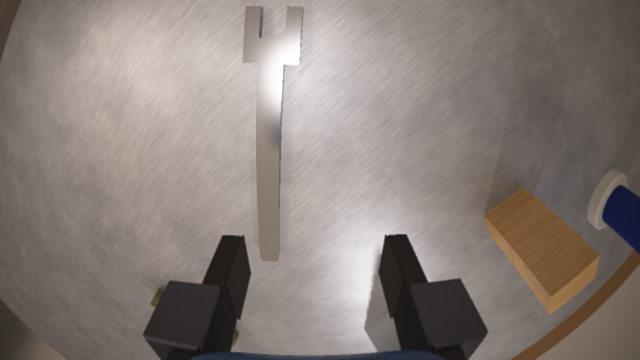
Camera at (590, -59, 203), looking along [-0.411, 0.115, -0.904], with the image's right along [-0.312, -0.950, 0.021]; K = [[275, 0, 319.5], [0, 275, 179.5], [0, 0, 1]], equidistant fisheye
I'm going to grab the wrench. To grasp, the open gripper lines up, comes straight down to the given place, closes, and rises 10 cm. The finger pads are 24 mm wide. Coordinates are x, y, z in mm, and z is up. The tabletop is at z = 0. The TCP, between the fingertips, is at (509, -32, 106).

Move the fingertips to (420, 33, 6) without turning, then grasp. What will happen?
The fingers miss it, and close on air.
